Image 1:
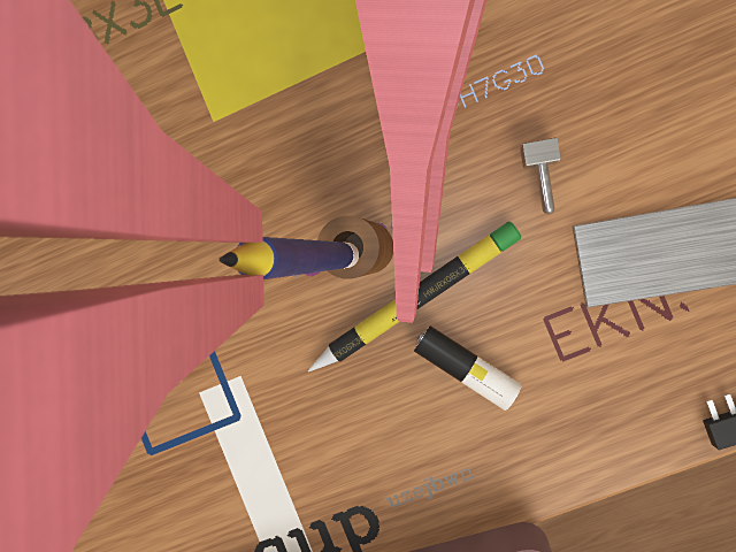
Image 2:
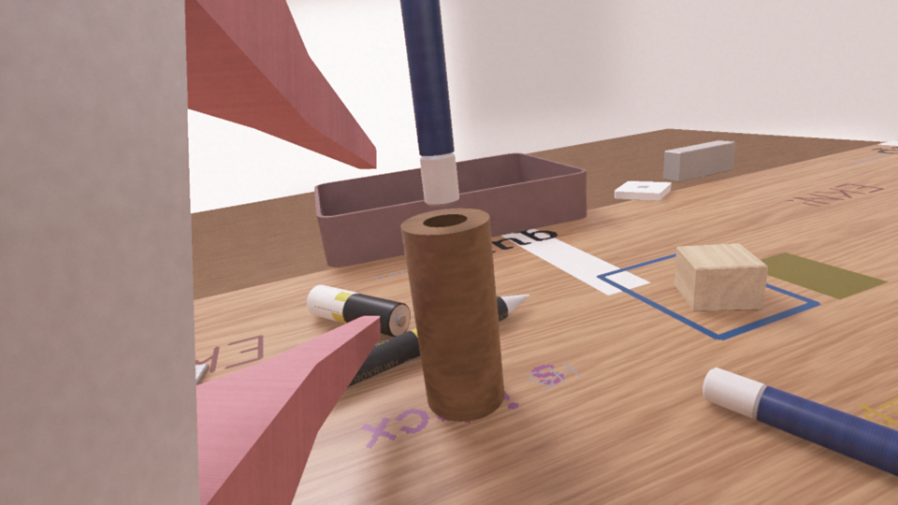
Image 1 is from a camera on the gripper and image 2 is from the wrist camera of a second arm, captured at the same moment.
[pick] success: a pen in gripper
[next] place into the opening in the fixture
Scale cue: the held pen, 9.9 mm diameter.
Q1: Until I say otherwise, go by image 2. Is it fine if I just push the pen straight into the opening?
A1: Not yet. Shift the pen 3 mm closer to the camera. Then push it straight in.
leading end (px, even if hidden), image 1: (346, 255)
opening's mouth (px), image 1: (347, 247)
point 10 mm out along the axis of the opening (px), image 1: (343, 247)
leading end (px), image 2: (442, 203)
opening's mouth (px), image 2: (445, 220)
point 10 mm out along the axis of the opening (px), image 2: (440, 185)
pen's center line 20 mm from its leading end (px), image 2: (434, 131)
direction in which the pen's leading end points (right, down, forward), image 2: [0.10, 0.93, 0.34]
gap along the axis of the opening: 4 mm
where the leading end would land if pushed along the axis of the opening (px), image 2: (444, 217)
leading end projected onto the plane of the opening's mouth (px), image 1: (348, 255)
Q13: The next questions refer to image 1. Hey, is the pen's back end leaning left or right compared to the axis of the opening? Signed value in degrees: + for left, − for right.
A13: 0
